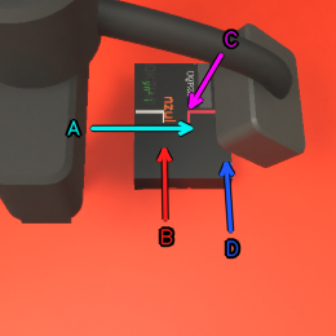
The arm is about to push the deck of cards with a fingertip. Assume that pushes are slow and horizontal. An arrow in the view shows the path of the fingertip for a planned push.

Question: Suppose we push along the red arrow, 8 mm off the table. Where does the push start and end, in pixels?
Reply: From (165, 218) to (164, 149)

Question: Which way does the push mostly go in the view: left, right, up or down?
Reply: up

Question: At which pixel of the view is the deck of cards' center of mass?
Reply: (180, 124)

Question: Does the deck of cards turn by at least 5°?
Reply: Yes.
